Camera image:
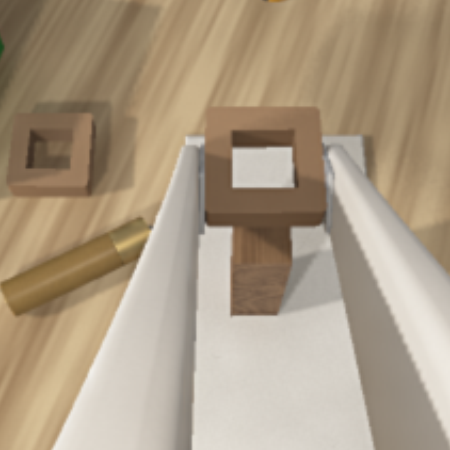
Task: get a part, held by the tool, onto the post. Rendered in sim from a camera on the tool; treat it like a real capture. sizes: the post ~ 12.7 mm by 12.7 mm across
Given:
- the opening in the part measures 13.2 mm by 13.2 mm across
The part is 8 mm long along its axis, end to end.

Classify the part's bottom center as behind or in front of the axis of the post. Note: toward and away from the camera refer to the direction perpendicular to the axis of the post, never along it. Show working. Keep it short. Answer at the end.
Bottom at [262, 175], post at [262, 236]
Gap along the axis ≈ 9.4 mm
Pushed straight on, it lands at [260, 192]
Its miss has a component of 42.6 px away from the viewer
Scale that way ≈ 4.16 px/mm
Offset = 42.6 / 4.16 = 10.2 mm
Final answer: behind
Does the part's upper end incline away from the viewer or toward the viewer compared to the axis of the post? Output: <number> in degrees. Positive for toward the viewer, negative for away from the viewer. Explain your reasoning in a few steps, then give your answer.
Bottom at [262, 175]
10 mm back along its center line: [265, 153]
If it were straight, that would be at [265, 153]
The difference has a component of 0.0 px toward the viewer
At about 4.41 px/mm, that's 0.0 / 4.41 = 0.0 mm
Its upper end leans asin(0.0 / 10) = 0° that way
Final answer: 0
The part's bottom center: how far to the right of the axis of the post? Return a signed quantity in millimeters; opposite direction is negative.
-1.8
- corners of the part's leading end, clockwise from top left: [205, 125], [315, 125], [322, 226], [205, 228]
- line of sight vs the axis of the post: 21 deg
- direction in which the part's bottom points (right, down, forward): [0.00, 0.58, 0.82]
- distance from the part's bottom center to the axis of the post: 10.4 mm
